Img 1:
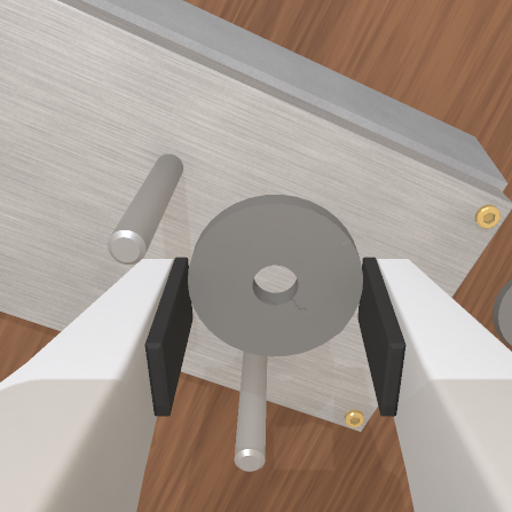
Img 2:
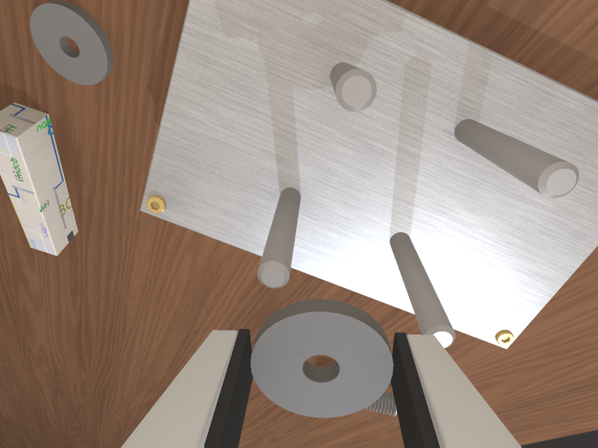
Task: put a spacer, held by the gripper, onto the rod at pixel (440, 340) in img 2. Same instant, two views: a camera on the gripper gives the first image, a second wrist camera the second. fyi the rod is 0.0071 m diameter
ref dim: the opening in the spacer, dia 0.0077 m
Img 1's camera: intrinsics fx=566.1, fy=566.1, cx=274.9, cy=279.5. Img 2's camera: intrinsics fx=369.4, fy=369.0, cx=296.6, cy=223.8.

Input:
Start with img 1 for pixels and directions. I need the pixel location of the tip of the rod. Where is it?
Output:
(125, 249)
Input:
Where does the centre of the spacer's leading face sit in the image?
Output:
(275, 273)
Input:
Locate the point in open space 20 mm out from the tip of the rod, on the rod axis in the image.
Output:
(95, 307)
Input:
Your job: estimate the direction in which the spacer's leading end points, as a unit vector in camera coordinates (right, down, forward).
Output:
[0.00, -0.48, 0.88]
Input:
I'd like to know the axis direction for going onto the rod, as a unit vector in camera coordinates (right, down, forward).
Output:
[0.00, -0.48, 0.88]
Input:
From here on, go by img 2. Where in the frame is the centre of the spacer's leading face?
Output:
(321, 353)
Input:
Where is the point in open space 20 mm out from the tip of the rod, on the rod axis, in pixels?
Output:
(473, 418)
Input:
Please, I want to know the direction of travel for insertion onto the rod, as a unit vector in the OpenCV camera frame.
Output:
[0.06, -0.42, 0.91]
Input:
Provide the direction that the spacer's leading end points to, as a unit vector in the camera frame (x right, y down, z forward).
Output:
[0.06, -0.42, 0.91]
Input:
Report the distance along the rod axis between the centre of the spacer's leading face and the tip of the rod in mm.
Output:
7 mm
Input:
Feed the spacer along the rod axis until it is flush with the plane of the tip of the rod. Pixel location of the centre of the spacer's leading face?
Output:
(321, 332)
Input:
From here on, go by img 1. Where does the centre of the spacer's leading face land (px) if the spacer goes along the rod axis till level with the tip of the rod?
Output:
(275, 256)
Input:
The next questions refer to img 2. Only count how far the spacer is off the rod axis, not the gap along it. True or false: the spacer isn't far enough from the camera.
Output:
True
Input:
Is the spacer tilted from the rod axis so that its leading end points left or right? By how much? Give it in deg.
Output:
0°
